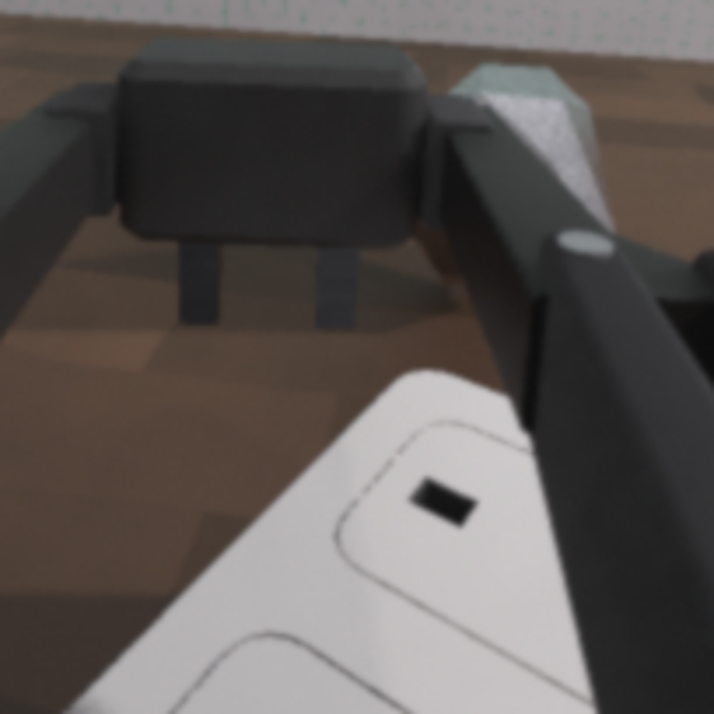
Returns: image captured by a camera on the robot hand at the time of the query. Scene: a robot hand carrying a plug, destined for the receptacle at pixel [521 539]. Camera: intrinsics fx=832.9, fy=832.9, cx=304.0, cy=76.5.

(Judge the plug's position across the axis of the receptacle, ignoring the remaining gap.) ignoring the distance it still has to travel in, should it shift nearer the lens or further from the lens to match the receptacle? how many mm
nearer the lens, 29.2 mm

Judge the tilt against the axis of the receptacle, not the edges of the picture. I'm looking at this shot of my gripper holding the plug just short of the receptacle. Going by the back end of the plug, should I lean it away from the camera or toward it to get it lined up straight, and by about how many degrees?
Toward the camera, 2°

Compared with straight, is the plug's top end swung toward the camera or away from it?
The top end is swung away from the camera.

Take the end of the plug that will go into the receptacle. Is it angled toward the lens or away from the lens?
Toward the lens

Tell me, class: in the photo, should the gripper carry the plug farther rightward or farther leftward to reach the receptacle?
It should carry it farther rightward.

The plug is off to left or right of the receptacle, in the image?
Left

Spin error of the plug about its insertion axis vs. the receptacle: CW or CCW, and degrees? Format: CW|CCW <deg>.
CCW 34

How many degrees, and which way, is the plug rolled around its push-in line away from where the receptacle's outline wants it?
34° counterclockwise.
